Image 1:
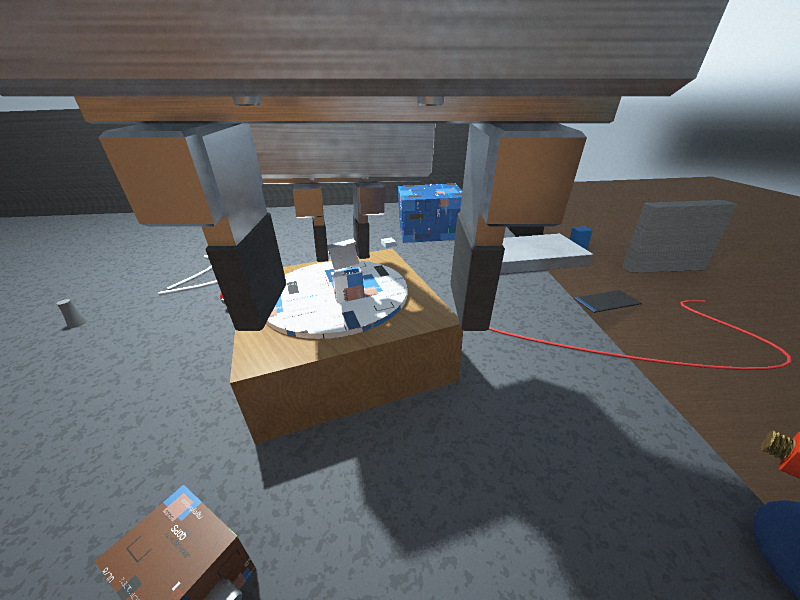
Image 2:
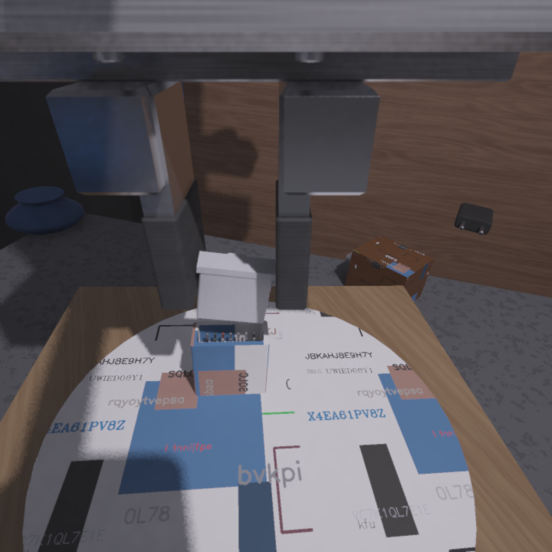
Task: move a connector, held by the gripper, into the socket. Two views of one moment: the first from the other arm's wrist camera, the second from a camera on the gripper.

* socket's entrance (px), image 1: [346, 272]
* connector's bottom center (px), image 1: [346, 265]
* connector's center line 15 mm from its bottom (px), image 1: [341, 248]
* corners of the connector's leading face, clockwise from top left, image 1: [332, 267], [357, 260], [359, 264], [334, 271]
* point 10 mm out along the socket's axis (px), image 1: [345, 261]
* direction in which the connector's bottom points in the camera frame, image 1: [0.13, 0.83, 0.54]
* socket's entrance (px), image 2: [230, 332]
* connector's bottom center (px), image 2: [230, 313]
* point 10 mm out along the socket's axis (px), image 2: [230, 308]
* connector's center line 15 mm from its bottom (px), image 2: [236, 274]
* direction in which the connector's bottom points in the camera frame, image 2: [-0.17, 0.81, 0.56]
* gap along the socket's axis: 6.6 mm
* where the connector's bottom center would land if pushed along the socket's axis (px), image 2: [230, 328]
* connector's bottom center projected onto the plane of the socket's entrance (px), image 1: [347, 273]
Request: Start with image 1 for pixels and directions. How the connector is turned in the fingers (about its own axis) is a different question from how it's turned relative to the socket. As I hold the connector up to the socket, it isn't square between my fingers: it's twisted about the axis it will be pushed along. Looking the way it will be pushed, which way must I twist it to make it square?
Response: Clockwise
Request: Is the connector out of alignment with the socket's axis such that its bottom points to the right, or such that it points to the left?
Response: right
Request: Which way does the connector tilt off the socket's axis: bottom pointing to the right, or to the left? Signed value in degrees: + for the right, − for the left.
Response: 6
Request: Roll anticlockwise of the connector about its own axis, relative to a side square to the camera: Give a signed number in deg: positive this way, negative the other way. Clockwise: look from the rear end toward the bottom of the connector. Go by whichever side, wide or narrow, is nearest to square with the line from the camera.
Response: 5
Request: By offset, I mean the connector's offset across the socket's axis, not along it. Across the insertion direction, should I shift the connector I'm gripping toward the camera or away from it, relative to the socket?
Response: I should shift it away from the camera.
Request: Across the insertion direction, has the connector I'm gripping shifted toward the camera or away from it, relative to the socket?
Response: It has shifted toward the camera.
